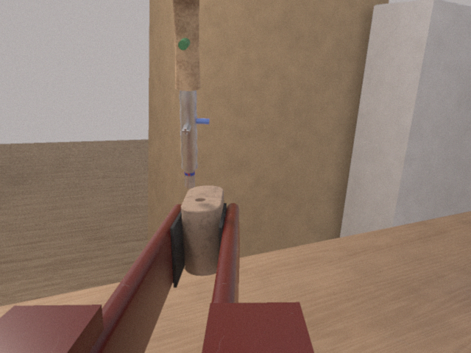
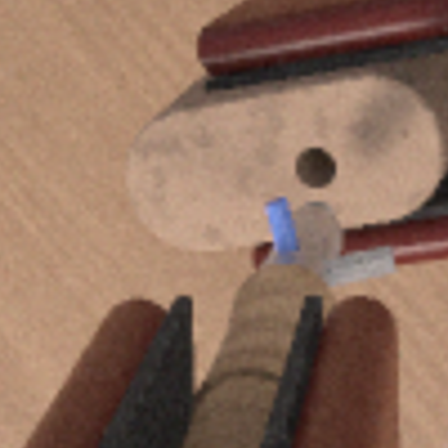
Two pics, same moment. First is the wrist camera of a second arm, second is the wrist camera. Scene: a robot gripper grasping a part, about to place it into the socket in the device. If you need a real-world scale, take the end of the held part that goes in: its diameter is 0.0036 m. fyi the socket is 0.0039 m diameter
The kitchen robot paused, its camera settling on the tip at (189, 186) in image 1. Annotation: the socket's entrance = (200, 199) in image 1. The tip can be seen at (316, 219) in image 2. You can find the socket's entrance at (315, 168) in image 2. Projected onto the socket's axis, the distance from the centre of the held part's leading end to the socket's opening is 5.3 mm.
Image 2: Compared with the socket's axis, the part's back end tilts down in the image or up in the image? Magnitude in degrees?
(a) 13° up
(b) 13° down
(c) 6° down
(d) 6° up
d
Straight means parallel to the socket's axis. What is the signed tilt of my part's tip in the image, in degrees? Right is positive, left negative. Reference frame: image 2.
-10°
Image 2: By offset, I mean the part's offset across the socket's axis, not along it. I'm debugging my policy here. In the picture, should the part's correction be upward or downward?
Upward
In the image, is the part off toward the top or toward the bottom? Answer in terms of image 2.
Bottom
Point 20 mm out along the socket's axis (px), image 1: (197, 144)
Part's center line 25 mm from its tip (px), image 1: (188, 117)
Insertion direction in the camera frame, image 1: [0.03, 0.97, 0.26]
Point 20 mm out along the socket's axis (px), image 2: (258, 235)
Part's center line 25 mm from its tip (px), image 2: (295, 285)
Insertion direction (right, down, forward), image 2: [0.20, -0.28, 0.94]
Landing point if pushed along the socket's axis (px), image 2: (330, 202)
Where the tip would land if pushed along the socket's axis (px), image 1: (190, 200)
